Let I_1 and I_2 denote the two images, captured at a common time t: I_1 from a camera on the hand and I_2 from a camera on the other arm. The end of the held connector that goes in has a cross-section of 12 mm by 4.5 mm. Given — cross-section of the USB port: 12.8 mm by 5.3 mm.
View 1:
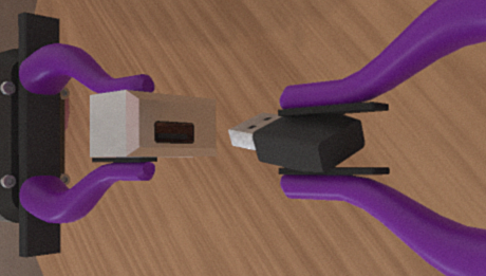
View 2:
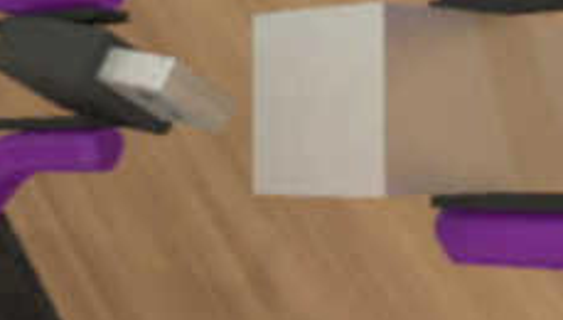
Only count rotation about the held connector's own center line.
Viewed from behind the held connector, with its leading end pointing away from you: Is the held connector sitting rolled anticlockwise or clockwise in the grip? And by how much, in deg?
Anticlockwise, 25.2 degrees
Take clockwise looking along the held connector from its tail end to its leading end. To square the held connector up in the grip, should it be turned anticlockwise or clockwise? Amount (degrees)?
Clockwise, 25.2 degrees
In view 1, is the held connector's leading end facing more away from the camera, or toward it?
Away
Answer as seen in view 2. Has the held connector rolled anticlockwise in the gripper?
No
